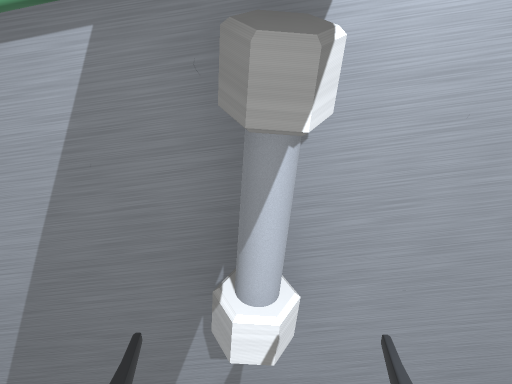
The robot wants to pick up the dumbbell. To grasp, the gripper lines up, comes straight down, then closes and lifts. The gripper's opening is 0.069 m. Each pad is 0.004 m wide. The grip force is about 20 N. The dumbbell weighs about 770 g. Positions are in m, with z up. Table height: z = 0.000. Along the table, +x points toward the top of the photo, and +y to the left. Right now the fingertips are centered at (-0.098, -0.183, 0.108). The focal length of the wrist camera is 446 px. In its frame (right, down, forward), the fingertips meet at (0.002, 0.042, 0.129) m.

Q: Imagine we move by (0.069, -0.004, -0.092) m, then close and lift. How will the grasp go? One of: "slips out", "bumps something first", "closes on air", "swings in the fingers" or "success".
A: slips out
